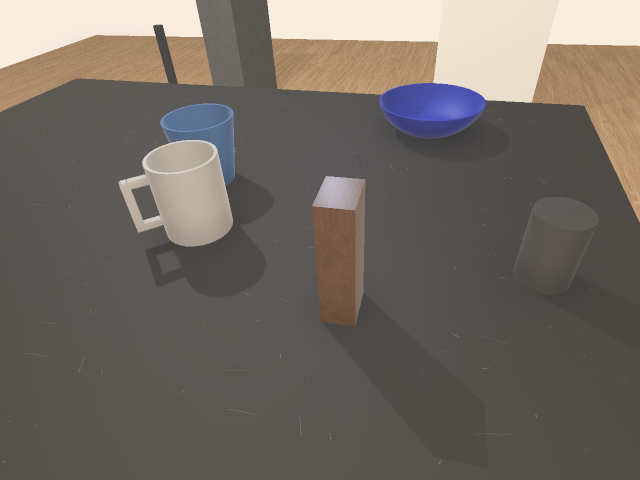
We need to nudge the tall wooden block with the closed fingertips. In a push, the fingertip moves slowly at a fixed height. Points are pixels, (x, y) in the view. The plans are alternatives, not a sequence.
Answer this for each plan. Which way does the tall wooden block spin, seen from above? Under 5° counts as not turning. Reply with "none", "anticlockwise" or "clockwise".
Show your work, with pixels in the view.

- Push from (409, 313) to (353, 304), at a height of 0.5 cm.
Center of mass: (341, 255)
The line of the push goes through the center of mass.
That leaves almost no lever to turn it.
Answer: none

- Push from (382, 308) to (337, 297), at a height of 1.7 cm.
Center of mass: (341, 255)
Looking along the push, its line passes 0.6 cm left of the center of mass.
Pushing on the left turns it clockwise.
Answer: clockwise

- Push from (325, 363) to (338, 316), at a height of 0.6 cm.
Center of mass: (341, 255)
The line of the push goes through the center of mass.
That leaves almost no lever to turn it.
Answer: none

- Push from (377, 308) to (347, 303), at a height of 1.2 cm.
Center of mass: (341, 255)
Looking along the push, its line passes 0.7 cm left of the center of mass.
Pushing on the left turns it clockwise.
Answer: clockwise

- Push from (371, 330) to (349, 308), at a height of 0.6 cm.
Center of mass: (341, 255)
The line of the push goes through the center of mass.
The fingertip meets that side 41° from head-on, so it slides along it, and the force ends up left of the center of mass.
That turns it clockwise.
Answer: clockwise

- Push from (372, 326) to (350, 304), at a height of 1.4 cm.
Center of mass: (341, 255)
The line of the push goes through the center of mass.
The fingertip meets that side 43° from head-on, so it slides along it, and the force ends up left of the center of mass.
That turns it clockwise.
Answer: clockwise
